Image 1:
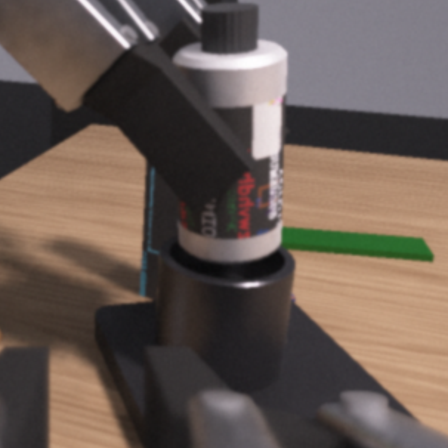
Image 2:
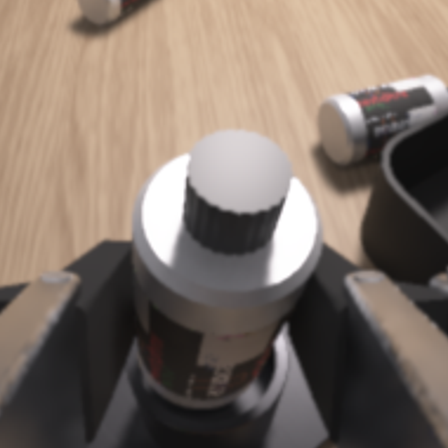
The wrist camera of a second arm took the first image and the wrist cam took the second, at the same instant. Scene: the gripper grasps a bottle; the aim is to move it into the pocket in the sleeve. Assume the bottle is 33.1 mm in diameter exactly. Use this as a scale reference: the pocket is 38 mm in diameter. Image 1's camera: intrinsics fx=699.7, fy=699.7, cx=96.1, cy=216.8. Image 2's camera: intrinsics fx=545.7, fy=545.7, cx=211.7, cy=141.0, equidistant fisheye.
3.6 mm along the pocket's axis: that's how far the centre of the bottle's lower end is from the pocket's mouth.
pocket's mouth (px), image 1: [226, 254]
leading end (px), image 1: [229, 242]
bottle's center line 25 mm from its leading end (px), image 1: [229, 172]
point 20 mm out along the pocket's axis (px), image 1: [231, 197]
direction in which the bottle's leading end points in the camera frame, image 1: [0.08, 0.91, 0.41]
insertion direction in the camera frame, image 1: [-0.02, 0.93, 0.36]
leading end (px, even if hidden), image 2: [199, 351]
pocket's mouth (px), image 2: [207, 356]
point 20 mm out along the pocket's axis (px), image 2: [206, 323]
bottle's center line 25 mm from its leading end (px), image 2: [208, 312]
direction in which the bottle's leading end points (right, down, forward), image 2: [-0.10, 0.68, 0.73]
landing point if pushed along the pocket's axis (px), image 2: [200, 356]
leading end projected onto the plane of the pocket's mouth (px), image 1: [228, 252]
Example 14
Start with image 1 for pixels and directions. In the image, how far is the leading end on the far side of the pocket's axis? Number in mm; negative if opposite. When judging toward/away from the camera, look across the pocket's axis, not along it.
1.9
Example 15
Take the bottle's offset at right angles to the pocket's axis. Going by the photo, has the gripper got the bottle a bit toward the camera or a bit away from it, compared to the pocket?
A bit away from the camera, 1.9 mm.
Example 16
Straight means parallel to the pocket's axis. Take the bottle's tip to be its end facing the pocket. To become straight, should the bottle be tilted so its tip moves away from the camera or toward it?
It should be tilted so its tip moves toward the camera.
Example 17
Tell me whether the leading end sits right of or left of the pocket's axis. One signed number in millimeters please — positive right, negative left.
0.5
